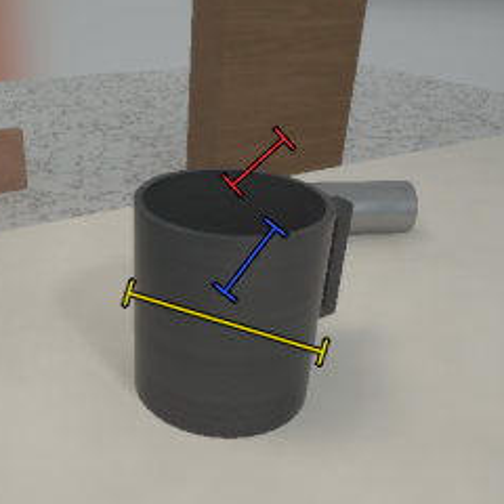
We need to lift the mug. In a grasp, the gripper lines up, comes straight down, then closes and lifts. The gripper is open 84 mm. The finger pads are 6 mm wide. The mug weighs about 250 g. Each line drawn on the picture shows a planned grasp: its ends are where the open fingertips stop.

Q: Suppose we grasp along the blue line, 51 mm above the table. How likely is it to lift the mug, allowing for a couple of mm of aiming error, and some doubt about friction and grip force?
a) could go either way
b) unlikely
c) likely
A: c
